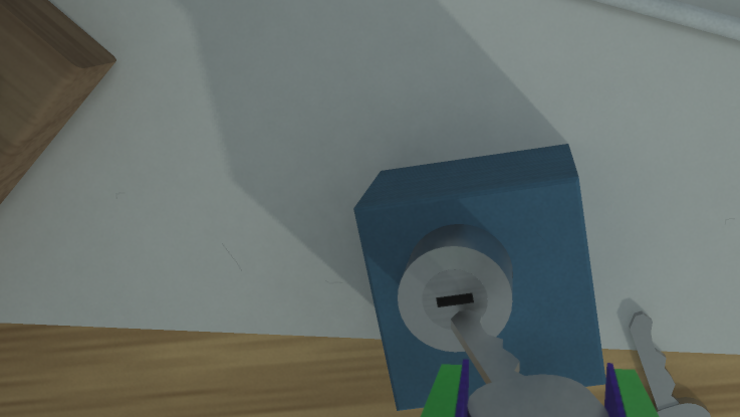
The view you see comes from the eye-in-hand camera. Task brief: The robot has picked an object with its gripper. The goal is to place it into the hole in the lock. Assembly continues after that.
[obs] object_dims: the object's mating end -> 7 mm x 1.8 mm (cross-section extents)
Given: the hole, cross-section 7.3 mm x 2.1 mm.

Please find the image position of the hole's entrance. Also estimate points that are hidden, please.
(454,300)
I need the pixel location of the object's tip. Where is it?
(463,314)
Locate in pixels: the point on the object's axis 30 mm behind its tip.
(517,391)
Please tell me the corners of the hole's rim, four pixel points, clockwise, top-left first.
(435,297), (472,292), (474,302), (437,307)
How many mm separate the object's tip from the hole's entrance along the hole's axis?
1.4 mm
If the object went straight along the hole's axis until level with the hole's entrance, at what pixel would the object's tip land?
(464,311)
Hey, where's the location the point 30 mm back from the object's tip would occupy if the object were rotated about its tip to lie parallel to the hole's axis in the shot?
(448,407)
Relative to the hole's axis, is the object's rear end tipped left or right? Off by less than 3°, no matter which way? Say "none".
right
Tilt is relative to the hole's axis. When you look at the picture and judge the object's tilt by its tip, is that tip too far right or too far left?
The tip is too far left.
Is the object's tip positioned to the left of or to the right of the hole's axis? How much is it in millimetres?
right, 2.2 mm
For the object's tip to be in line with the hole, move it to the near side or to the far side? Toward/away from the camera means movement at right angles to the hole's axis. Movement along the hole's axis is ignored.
near side
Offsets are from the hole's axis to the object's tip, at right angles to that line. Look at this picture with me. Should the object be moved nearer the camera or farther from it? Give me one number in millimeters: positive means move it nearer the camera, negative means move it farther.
+2.1 mm
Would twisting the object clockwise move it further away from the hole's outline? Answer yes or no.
Yes
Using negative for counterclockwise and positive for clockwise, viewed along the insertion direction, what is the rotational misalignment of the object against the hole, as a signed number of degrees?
+9.9°
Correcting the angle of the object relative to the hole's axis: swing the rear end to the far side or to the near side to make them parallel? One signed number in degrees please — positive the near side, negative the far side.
-7.1
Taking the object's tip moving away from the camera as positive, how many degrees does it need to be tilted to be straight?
-7.1°
